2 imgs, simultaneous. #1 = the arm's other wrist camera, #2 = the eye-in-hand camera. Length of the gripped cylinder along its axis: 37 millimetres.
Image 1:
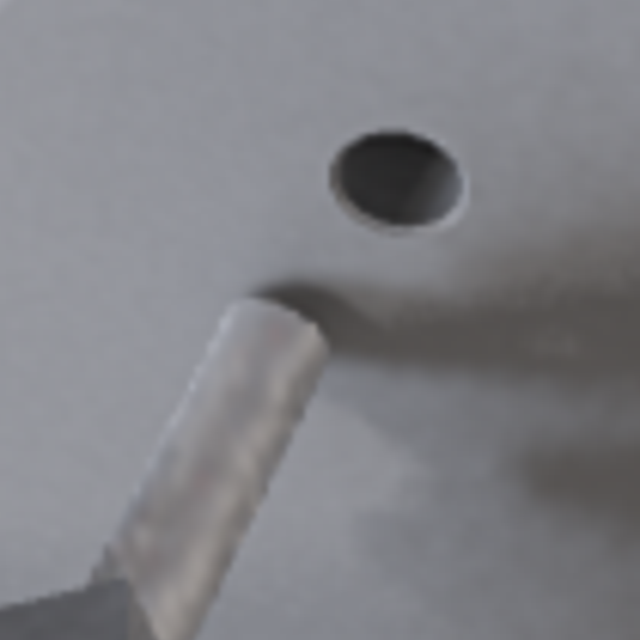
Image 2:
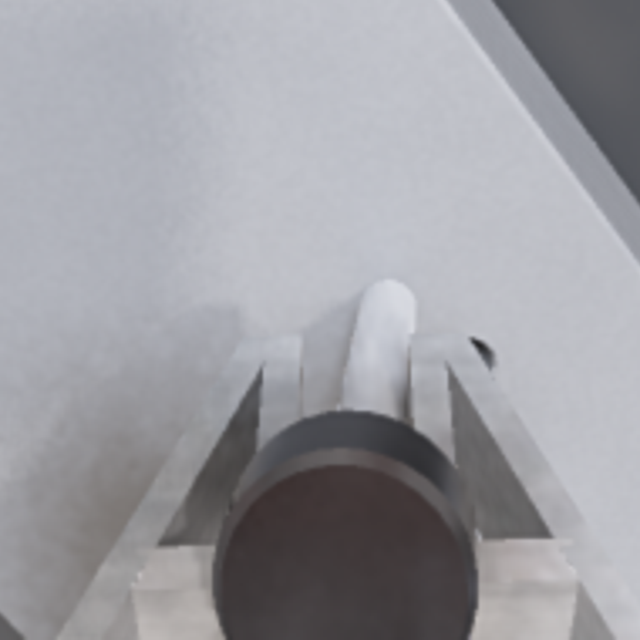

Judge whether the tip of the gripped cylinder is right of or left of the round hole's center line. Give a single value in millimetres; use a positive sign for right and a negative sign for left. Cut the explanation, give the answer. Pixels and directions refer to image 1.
-3.2

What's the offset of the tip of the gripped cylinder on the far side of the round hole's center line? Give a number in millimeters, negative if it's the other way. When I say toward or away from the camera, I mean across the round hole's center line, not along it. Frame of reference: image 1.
7.9

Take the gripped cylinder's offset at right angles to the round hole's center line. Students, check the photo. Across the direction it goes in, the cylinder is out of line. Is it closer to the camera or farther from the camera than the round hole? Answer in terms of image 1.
Farther

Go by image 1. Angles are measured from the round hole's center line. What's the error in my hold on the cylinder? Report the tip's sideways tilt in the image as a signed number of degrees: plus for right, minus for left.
12.8°

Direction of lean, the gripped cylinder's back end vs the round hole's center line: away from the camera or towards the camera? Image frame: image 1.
Away

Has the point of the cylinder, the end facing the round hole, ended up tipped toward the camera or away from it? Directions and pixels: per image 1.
Toward the camera
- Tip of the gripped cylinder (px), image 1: (282, 330)
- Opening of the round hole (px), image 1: (399, 184)
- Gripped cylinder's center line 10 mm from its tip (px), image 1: (169, 554)
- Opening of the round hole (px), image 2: (464, 365)
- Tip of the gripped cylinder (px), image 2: (388, 307)
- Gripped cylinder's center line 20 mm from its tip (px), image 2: (370, 423)
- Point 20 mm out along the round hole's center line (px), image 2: (507, 581)
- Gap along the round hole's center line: 0.7 mm
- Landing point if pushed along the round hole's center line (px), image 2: (387, 301)
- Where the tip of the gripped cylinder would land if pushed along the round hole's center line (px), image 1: (285, 316)

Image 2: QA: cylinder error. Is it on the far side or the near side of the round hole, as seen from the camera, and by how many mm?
Near side, 6.8 mm
